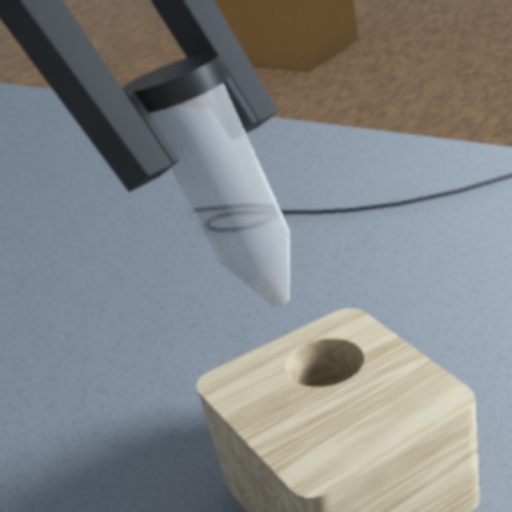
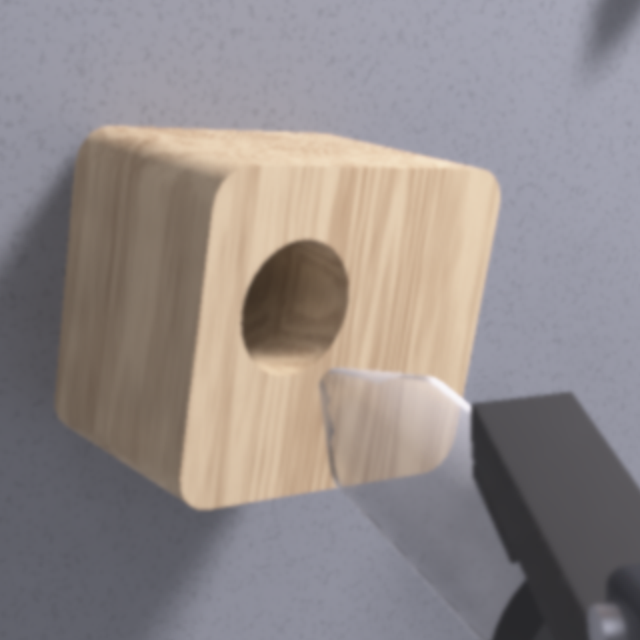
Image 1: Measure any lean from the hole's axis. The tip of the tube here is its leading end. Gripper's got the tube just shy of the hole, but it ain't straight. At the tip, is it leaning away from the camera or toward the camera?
Toward

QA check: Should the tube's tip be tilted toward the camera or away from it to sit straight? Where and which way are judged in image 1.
The tip should be tilted 8° away from the camera.

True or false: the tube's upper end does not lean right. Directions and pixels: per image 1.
true

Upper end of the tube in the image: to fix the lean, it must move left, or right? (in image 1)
right

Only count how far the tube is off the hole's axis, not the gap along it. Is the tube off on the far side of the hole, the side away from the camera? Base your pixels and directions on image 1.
Yes

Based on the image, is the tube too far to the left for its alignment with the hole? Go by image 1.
Yes

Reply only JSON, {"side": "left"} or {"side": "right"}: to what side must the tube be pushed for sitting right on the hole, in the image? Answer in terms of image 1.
{"side": "right"}

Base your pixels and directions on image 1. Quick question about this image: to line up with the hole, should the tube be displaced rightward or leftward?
It should be displaced rightward.
